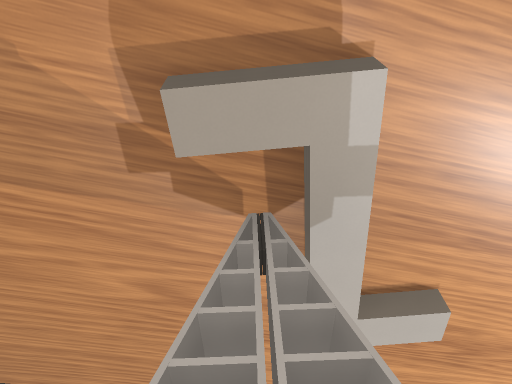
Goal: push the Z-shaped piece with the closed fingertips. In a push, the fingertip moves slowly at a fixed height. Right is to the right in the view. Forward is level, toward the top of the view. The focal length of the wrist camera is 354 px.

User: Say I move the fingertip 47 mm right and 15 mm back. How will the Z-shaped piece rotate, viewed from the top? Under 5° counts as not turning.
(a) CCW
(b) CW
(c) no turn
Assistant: c

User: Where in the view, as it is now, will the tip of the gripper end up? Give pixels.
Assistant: (368, 250)

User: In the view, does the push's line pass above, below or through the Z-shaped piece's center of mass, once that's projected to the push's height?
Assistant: Through it

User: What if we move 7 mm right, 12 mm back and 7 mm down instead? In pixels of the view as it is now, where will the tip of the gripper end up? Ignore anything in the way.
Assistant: (274, 236)

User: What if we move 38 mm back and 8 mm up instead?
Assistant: (260, 303)

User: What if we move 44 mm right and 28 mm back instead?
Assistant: (358, 271)

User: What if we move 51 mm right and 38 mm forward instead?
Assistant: (407, 136)
